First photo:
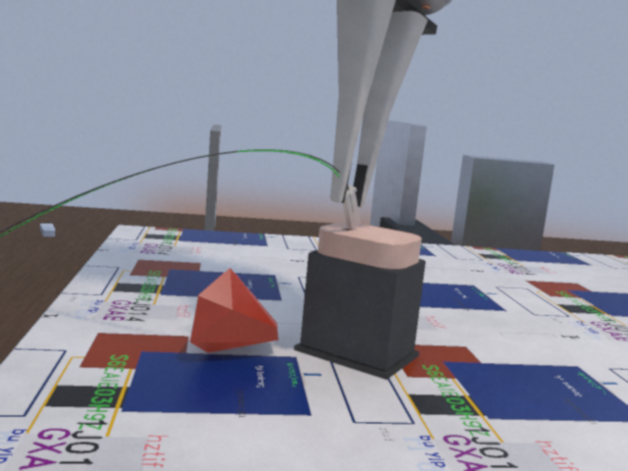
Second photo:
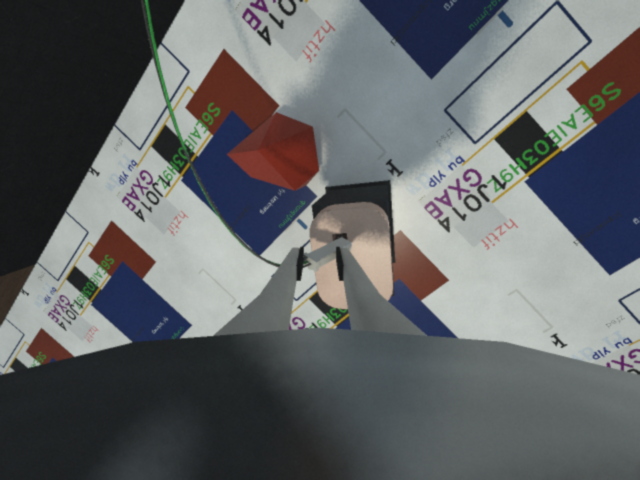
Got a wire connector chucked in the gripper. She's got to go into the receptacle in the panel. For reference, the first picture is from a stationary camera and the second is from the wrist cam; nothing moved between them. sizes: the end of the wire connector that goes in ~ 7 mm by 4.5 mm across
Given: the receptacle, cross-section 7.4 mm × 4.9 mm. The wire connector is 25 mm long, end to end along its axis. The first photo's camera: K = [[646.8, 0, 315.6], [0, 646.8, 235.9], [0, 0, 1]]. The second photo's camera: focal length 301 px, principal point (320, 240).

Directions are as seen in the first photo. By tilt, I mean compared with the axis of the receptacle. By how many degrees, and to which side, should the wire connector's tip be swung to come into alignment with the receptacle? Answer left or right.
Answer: 12.6 degrees, left
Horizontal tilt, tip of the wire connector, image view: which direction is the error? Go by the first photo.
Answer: Right
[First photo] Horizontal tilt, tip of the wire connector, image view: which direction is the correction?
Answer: Left
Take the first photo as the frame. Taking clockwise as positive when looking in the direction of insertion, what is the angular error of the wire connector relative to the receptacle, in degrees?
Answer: 17.2°
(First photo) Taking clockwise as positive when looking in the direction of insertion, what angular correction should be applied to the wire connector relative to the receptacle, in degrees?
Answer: -17.2°
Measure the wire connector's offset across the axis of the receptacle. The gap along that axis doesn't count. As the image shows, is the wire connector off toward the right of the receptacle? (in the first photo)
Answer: Yes
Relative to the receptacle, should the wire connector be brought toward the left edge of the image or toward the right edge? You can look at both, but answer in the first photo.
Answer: It should be brought toward the left edge.
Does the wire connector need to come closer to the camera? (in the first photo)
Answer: Yes.
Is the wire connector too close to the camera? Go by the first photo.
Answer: No.
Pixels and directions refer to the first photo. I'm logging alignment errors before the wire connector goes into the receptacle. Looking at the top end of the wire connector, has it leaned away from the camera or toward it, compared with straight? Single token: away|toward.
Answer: toward
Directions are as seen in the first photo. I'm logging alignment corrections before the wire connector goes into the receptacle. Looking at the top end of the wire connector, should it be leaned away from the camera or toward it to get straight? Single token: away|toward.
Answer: away
